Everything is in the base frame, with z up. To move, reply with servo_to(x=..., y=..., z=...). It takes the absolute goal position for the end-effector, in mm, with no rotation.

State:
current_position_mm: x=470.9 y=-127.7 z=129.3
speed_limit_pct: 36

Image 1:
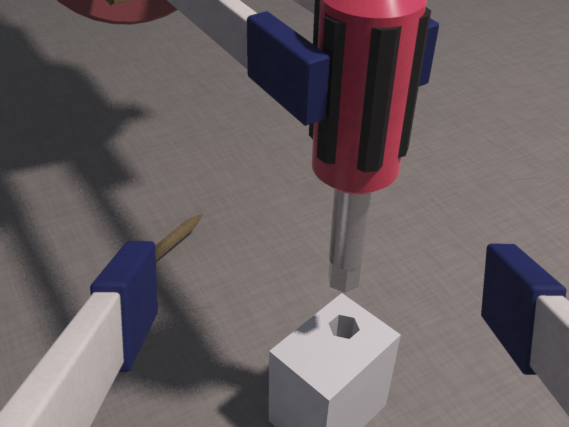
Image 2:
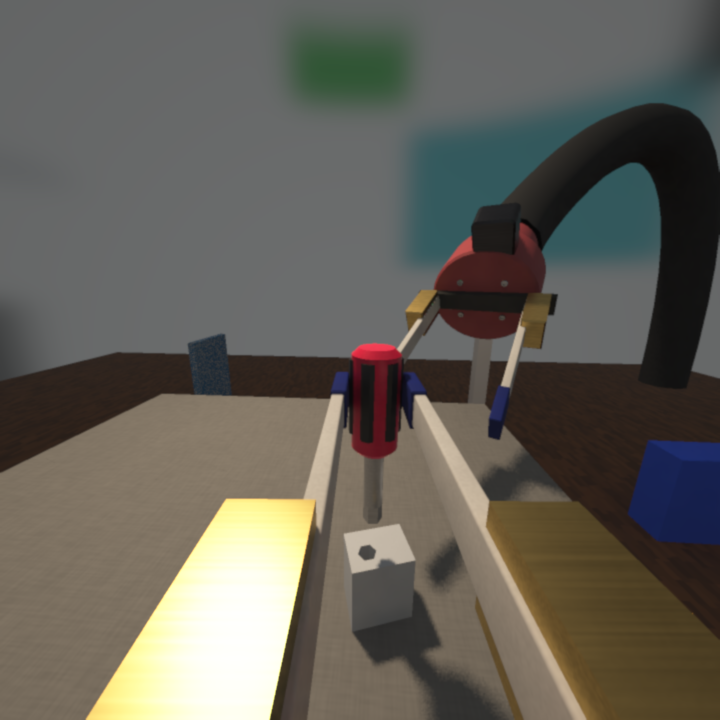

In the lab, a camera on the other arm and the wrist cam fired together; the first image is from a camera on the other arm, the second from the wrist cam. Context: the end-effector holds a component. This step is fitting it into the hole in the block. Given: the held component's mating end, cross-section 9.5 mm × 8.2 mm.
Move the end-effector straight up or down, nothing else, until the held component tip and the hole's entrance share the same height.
servo_to(x=470.9, y=-127.7, z=107.7)
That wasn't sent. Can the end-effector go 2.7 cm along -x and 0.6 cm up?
servo_to(x=443.9, y=-127.7, z=135.3)
